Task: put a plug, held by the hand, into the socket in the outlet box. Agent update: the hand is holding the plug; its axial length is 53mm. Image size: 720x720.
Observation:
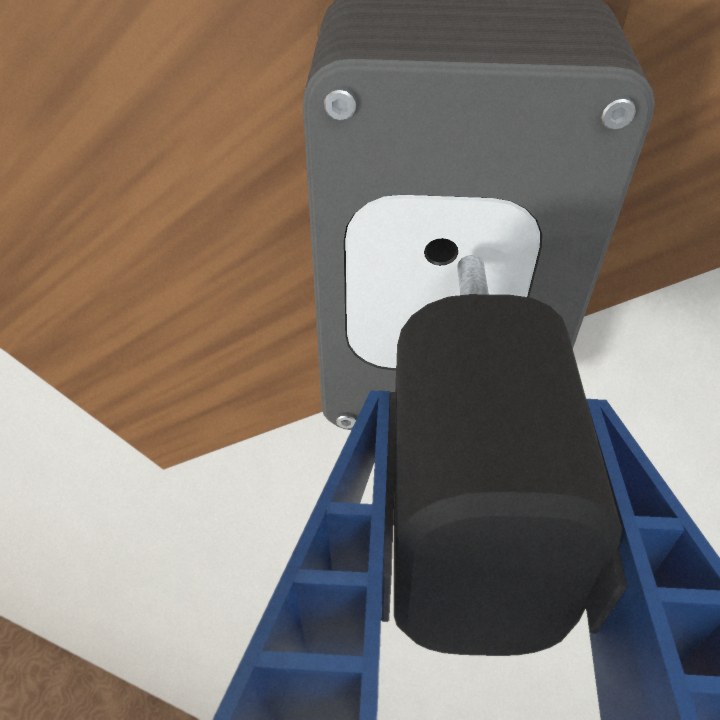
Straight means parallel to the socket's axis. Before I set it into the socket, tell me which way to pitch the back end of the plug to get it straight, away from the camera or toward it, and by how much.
Away from the camera by 2°

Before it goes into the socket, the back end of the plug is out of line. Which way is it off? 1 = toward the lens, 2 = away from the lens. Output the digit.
1

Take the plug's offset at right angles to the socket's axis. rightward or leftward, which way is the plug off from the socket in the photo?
rightward

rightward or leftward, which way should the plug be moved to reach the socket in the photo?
leftward

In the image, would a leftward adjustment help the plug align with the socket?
Yes

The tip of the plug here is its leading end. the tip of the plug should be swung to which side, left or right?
right

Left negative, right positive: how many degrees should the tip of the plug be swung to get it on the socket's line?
2°

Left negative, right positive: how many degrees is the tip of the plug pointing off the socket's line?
-2°
